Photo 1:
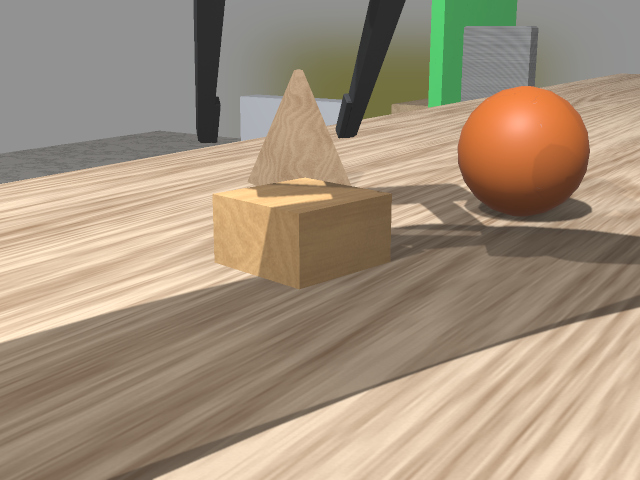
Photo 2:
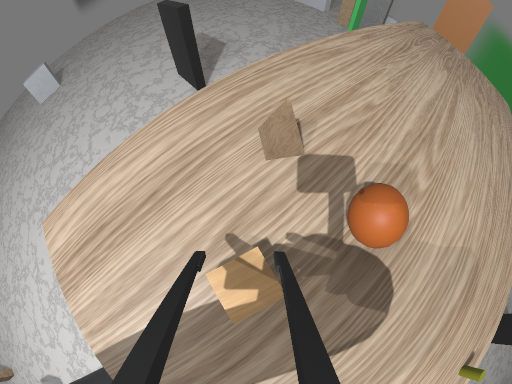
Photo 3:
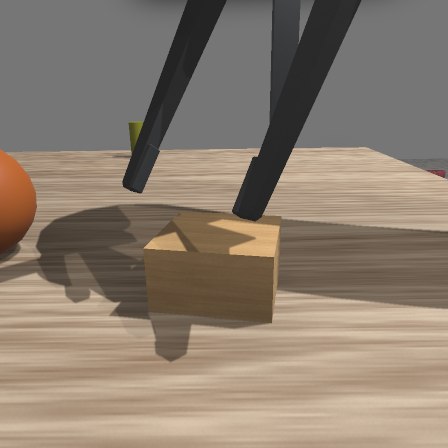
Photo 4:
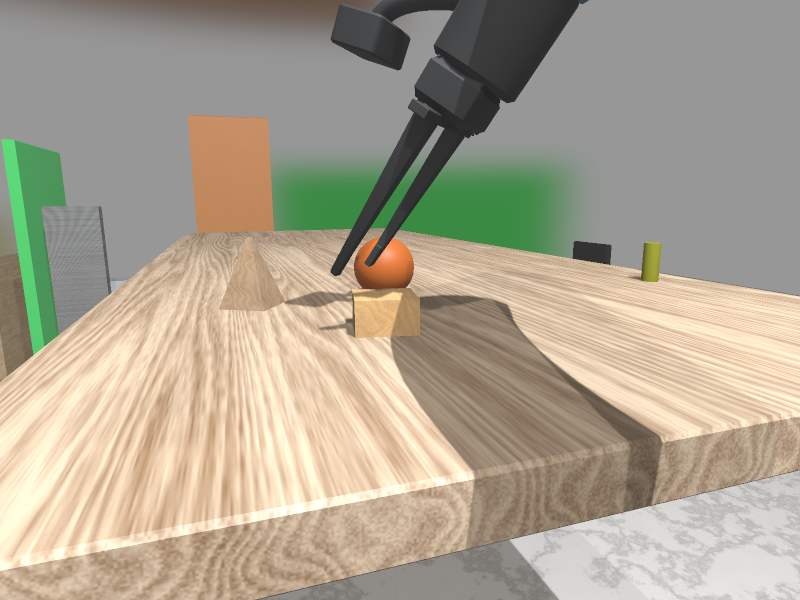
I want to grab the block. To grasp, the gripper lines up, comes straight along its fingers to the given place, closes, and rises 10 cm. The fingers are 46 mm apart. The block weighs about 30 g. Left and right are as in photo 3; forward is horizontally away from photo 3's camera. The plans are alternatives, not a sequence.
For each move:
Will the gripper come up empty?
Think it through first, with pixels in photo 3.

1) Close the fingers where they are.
Open fingertips: (137, 191) and (235, 215)
Their height above the table: 43 mm
Way in: clear.
Between the pads: nothing. They close 28 mm to the side of it.
Answer: Yes.

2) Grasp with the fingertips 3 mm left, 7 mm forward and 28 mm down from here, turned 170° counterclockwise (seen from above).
Open fingertips: (148, 251) and (217, 293)
Their height above the table: 14 mm
Way in: clear.
The fingers overlap it by 15 mm from their tips.
They meet a corner or a slope.
That's too steep for friction to hold.
Answer: Yes.
